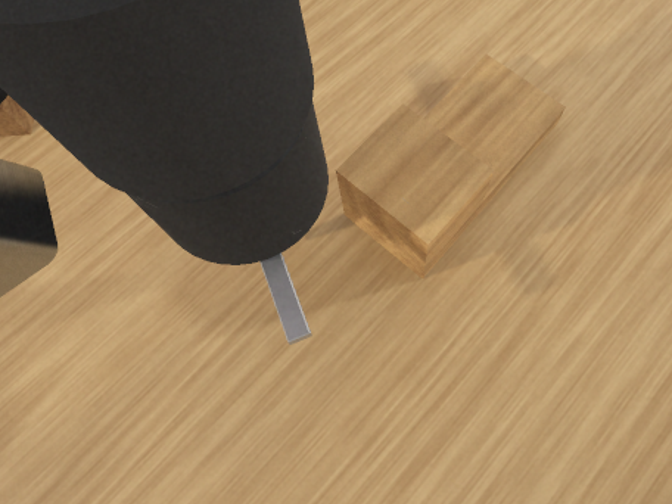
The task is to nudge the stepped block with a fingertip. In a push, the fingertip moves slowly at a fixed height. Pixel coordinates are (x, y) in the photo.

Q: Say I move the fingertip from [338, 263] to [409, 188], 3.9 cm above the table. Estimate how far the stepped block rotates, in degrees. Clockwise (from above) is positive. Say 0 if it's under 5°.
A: 0
